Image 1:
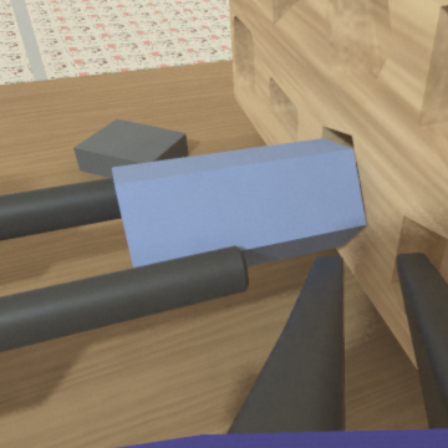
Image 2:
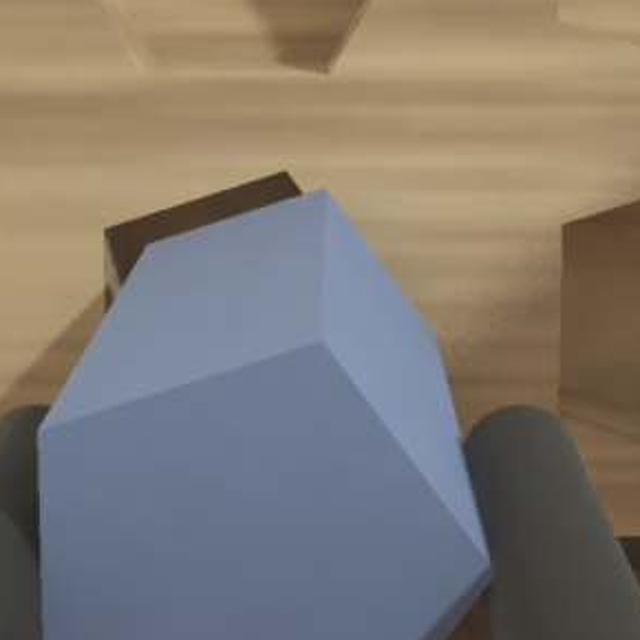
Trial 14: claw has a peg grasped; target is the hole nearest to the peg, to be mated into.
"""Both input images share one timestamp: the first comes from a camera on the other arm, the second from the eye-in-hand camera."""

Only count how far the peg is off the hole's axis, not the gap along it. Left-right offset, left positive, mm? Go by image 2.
-4.9 mm

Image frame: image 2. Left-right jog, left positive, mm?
4.9 mm
